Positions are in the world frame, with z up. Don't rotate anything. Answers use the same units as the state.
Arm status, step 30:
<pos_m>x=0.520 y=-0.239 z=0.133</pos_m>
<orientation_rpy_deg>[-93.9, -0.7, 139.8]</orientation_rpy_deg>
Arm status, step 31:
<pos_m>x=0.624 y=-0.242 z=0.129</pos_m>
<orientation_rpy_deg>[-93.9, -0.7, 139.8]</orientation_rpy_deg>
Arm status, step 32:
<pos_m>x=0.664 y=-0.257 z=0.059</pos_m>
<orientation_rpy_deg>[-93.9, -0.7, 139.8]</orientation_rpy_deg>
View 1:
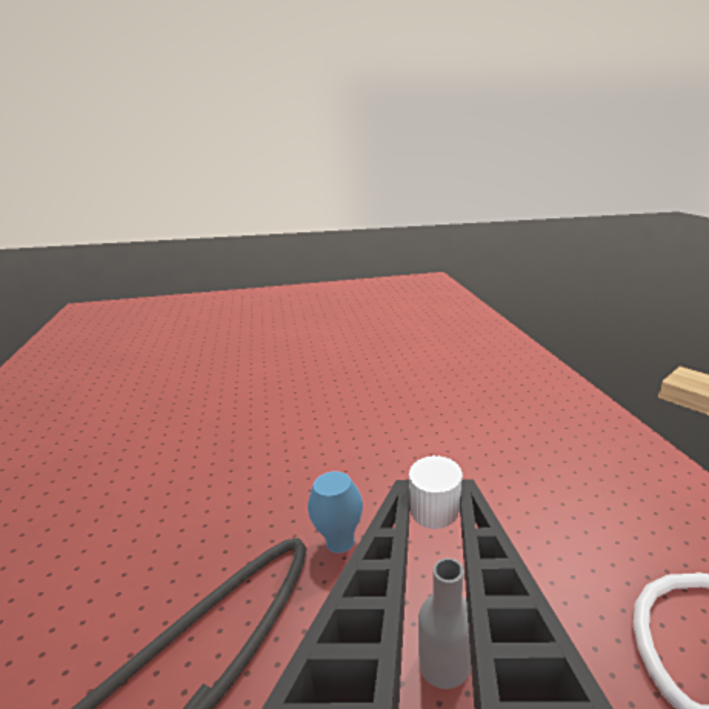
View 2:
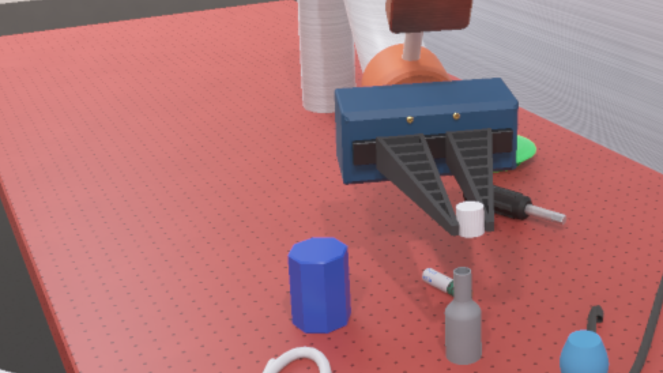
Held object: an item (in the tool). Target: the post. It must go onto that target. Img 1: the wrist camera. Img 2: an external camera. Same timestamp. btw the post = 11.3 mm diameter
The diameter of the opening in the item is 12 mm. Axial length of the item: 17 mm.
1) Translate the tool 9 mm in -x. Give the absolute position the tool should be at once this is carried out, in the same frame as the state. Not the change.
x=0.655 y=-0.257 z=0.059
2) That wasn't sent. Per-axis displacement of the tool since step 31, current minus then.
x=0.040 y=-0.015 z=-0.070
